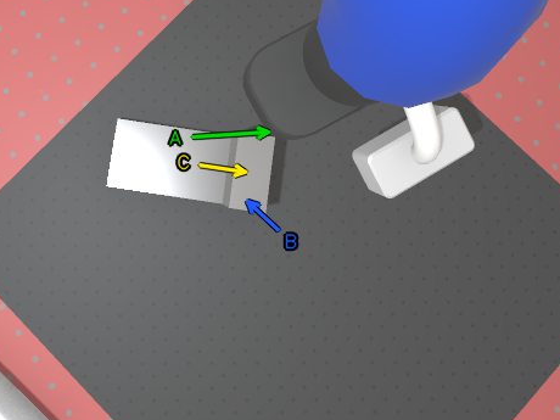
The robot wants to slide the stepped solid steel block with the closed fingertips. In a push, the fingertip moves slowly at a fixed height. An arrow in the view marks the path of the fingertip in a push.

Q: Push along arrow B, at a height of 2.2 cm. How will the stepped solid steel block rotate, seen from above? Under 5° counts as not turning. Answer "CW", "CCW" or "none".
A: none
